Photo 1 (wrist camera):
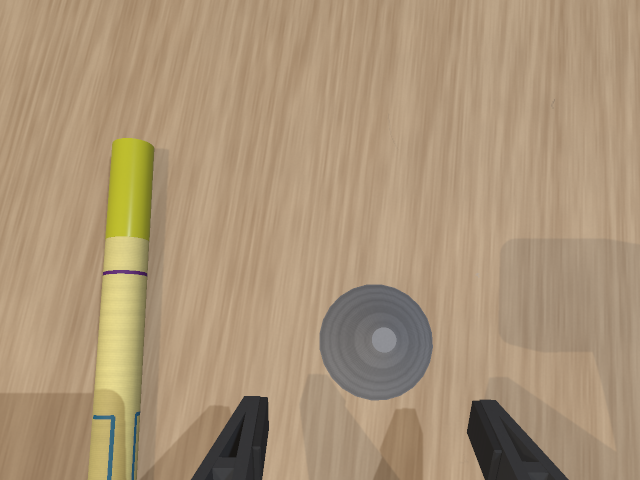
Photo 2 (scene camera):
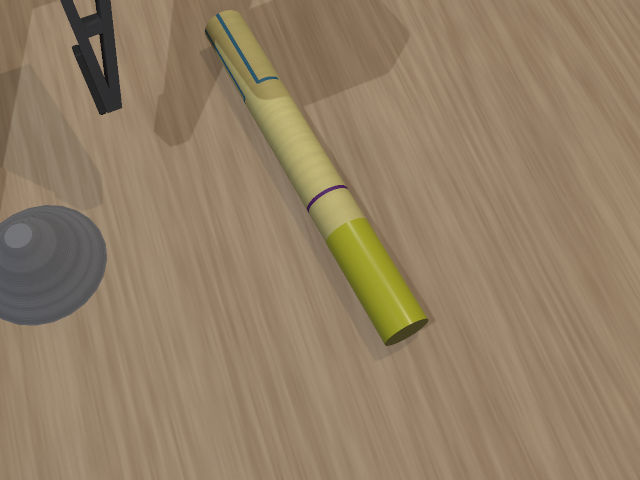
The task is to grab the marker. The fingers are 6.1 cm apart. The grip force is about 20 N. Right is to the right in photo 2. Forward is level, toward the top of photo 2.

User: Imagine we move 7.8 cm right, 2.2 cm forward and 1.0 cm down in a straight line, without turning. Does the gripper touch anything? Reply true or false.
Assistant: false
